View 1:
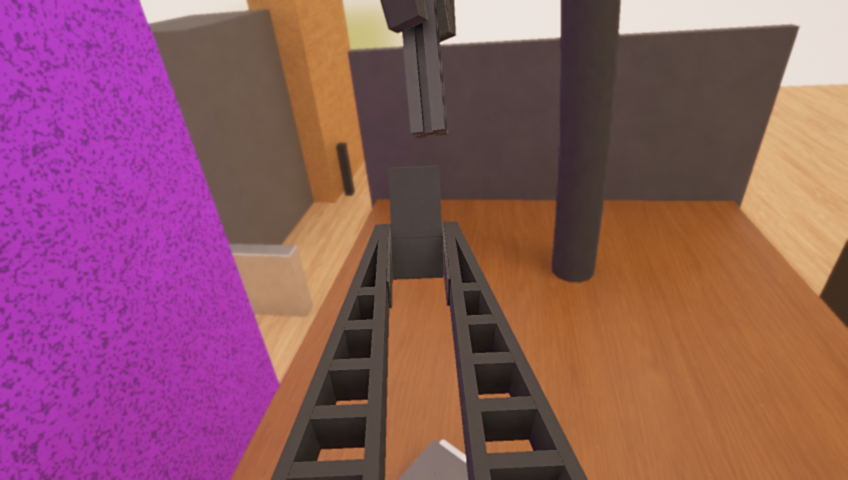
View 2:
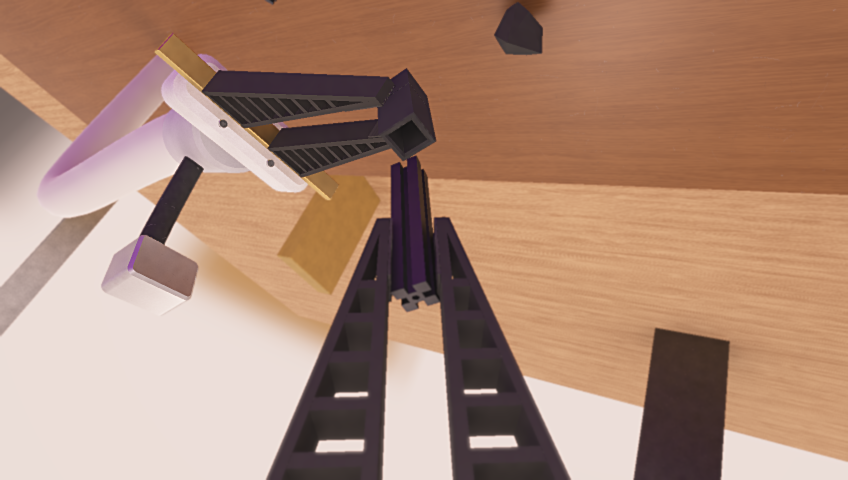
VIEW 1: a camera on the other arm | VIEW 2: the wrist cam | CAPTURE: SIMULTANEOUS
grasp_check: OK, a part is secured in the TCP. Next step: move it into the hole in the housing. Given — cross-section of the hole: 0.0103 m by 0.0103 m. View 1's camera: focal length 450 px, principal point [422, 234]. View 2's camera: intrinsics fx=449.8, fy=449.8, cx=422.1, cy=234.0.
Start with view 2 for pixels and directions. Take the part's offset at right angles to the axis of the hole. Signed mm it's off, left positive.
1.0 mm
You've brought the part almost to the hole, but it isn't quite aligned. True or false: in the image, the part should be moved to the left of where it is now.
False
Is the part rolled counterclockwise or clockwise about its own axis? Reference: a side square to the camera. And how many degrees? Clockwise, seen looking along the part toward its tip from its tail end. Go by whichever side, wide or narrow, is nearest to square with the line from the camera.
22 degrees counterclockwise
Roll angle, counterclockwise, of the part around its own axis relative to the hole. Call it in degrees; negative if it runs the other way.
-10
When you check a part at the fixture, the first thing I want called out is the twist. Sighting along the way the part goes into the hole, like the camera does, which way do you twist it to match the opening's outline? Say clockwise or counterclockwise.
counterclockwise
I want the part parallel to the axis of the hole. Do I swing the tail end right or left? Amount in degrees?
2 degrees right
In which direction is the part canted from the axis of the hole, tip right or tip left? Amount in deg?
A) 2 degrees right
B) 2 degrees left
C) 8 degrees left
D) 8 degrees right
A
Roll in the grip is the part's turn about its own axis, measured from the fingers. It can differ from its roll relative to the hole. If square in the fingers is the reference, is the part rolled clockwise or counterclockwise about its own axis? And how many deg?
24 degrees counterclockwise
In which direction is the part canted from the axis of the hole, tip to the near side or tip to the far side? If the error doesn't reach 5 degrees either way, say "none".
none
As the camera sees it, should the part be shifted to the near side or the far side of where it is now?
the near side
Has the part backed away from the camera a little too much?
Yes
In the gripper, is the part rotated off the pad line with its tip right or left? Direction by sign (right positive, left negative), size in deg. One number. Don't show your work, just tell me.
-1
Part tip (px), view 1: [430, 133]
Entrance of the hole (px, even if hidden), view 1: [413, 169]
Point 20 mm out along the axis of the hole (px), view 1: [411, 105]
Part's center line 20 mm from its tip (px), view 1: [424, 67]
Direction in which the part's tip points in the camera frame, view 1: [0.09, 1.00, 0.04]
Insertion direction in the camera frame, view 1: [0.04, 1.00, 0.02]
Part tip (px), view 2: [409, 170]
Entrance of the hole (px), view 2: [408, 138]
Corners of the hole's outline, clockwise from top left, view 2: [388, 136], [411, 121], [427, 140], [404, 155]
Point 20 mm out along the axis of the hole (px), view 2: [412, 173]
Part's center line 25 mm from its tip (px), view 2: [411, 218]
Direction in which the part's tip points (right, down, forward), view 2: [-0.05, -0.70, 0.71]
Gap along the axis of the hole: 10.1 mm
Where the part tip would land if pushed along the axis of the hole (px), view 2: [407, 153]
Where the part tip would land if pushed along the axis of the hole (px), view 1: [431, 167]
